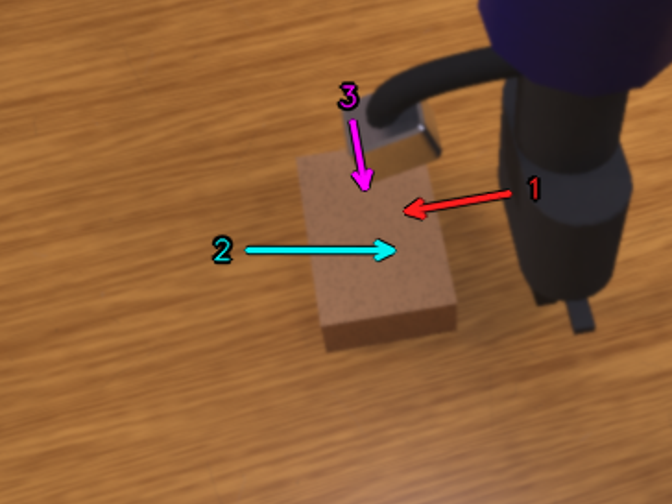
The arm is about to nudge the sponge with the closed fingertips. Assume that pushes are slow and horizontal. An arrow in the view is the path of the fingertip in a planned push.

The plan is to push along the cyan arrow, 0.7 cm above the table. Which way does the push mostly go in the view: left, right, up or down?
right

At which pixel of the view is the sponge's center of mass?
(375, 242)

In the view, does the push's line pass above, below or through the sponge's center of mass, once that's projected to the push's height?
Through it

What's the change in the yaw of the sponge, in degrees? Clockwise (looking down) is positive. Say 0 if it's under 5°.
0
